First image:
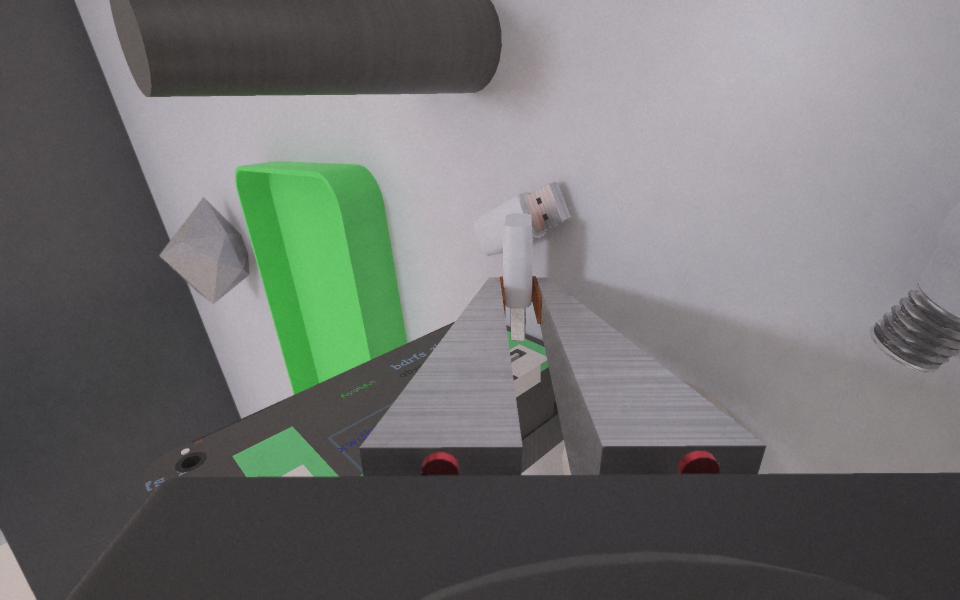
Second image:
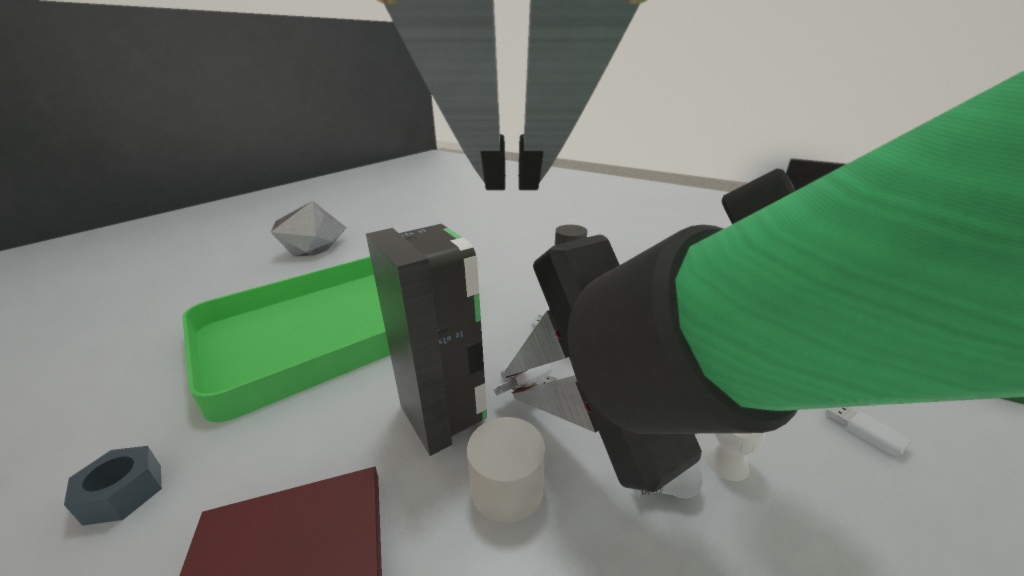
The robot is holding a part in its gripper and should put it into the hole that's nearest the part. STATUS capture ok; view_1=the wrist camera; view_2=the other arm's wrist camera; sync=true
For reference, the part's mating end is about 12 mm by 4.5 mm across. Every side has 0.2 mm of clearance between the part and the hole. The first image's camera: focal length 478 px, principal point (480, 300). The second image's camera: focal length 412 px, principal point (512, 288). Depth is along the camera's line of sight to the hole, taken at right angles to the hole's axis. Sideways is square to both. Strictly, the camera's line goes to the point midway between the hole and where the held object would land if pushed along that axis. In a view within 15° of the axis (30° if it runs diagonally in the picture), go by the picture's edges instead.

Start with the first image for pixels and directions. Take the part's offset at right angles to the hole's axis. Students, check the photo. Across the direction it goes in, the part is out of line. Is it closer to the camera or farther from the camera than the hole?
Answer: Closer

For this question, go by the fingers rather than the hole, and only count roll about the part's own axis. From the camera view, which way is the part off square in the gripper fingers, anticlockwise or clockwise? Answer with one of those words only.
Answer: clockwise

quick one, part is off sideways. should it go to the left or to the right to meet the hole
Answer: to the left

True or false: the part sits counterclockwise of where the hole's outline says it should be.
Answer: True.

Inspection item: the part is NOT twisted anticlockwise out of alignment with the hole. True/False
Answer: False

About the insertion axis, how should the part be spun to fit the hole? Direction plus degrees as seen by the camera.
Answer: CW 40°

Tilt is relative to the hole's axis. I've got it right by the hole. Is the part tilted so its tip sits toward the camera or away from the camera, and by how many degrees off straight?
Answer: Tip away from the camera, 2°

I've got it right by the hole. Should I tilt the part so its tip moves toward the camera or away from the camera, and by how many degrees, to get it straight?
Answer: Tip toward the camera, 2°
